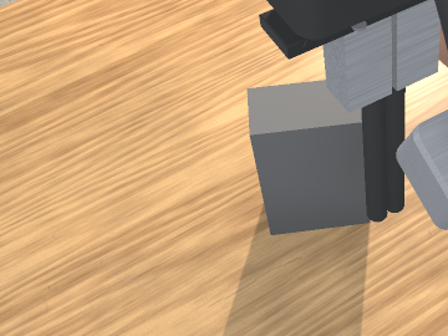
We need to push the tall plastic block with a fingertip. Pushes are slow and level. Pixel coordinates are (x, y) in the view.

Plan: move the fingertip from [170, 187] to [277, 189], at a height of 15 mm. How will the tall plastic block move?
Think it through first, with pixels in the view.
In the view, it goes mostly right.
The center of mass is at [312, 159]. Projected to the push's height, it's at [315, 189].
The push's line passes through the center of mass.
Pushing right, through the center of mass, slides it with almost no turn.
Answer: It slides along with almost no turn.
